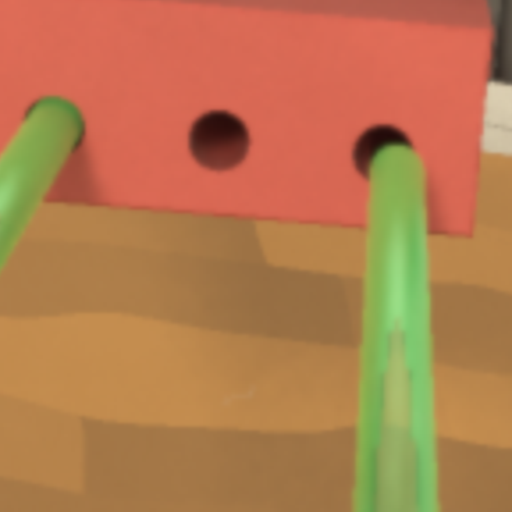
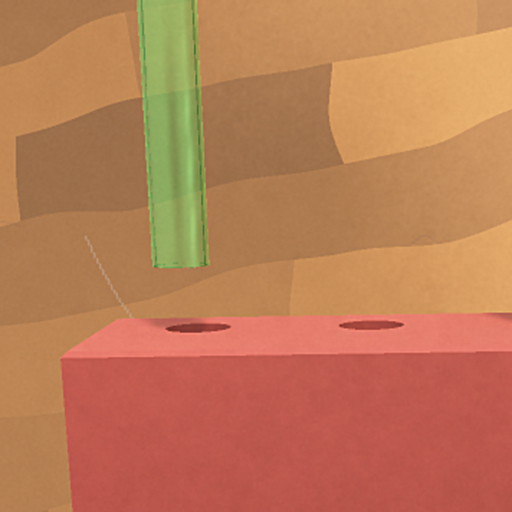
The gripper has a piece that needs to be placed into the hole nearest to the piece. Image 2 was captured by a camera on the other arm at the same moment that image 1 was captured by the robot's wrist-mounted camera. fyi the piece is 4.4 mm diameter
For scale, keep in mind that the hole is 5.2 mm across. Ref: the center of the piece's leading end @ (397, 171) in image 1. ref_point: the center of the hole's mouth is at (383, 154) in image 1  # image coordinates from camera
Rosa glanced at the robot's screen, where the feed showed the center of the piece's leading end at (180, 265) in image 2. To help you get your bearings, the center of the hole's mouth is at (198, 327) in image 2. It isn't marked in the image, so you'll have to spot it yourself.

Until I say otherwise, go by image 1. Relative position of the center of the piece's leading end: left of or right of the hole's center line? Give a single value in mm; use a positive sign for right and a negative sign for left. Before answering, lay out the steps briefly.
Tip at (397, 171), hole at (383, 154)
Gap along the axis ≈ 4.9 mm
Pushed straight in, it lands at (397, 160)
Its miss has a component of 13.8 px right
Scale that way ≈ 11.97 px/mm
Offset = 13.8 / 11.97 = 1.2 mm
=> +1.2

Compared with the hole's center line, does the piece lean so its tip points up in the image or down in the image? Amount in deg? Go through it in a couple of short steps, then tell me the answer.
Tip at (397, 171)
50 mm back along its center line: (396, 326)
If it were straight, that would be at (396, 323)
The difference has a component of 2.7 px down in the image
At about 14.92 px/mm, that's 2.7 / 14.92 = 0.2 mm
Its back end leans asin(0.2 / 50) = 0° that way
=> 0°

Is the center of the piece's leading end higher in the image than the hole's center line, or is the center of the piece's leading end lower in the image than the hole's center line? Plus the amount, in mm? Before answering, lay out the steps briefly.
Tip at (397, 171), hole at (383, 154)
Gap along the axis ≈ 4.9 mm
Pushed straight in, it lands at (397, 160)
Its miss has a component of 5.3 px down in the image
Scale that way ≈ 11.79 px/mm
Offset = 5.3 / 11.79 = 0.4 mm
=> Lower, 0.4 mm
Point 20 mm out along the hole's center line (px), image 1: (382, 204)
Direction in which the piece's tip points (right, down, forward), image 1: [-0.01, -0.28, 0.96]
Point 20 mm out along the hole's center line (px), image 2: (185, 65)
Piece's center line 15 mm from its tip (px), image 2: (170, 67)
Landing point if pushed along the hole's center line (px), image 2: (184, 327)
